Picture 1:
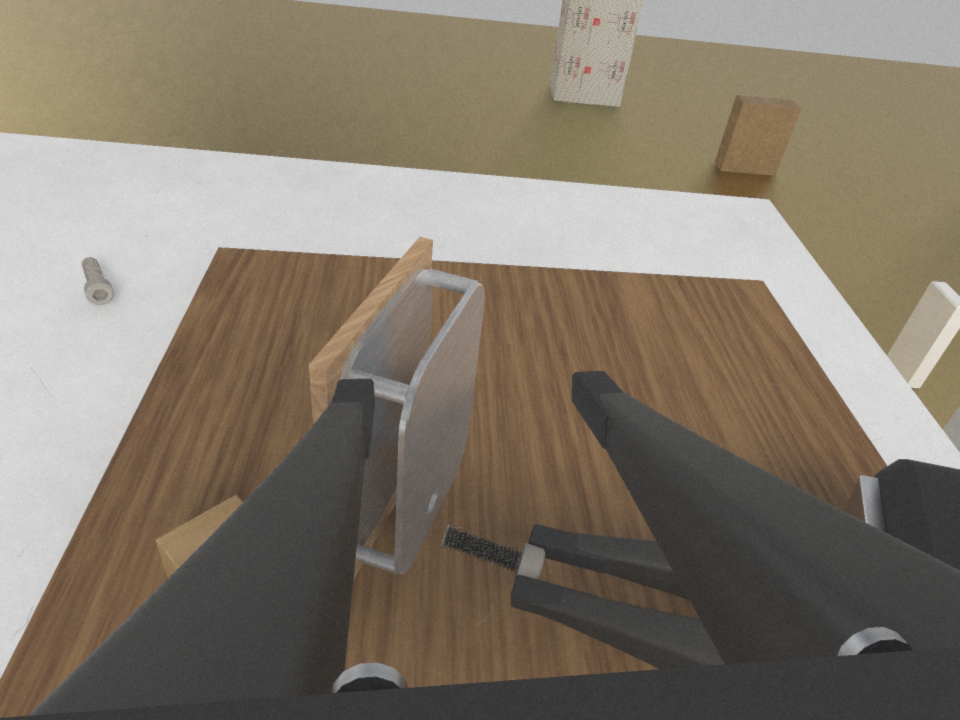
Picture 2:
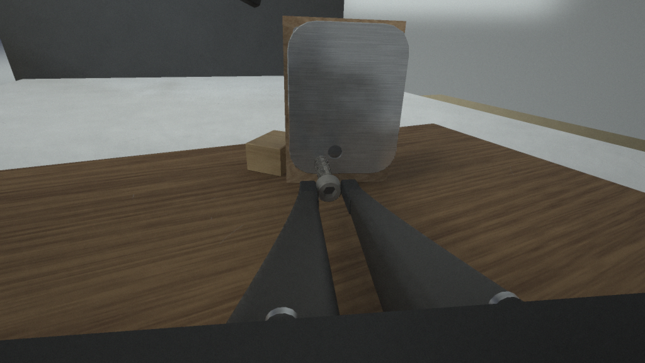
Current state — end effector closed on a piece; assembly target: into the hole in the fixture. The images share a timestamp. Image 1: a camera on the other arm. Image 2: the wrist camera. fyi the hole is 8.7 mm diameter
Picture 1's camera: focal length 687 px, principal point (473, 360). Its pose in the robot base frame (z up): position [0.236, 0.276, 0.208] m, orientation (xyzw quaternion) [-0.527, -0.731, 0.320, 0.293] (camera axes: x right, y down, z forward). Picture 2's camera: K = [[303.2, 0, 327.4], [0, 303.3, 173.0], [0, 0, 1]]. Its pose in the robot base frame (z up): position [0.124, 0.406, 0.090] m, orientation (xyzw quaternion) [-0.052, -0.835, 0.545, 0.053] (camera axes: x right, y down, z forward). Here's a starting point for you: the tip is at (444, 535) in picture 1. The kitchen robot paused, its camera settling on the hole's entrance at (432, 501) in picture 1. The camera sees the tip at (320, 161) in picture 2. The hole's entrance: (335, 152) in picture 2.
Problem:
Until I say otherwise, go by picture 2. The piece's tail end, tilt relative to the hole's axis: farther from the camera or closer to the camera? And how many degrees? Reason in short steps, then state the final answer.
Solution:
If it were straight, the piece would be seen about 22° from end-on
It's seen about 29° from end-on
Its tail end leans 29 - 22 = 7° farther from the camera, so its tip points closer to the camera
=> 7 degrees farther
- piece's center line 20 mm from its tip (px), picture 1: (503, 556)
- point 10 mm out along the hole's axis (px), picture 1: (461, 510)
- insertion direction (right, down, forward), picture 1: [-0.94, -0.27, 0.19]
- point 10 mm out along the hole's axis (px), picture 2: (337, 158)
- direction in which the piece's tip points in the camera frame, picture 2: [-0.15, -0.49, 0.86]
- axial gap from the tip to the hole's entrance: 7.6 mm
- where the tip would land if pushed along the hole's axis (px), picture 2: (319, 157)
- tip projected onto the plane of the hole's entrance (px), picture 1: (422, 527)
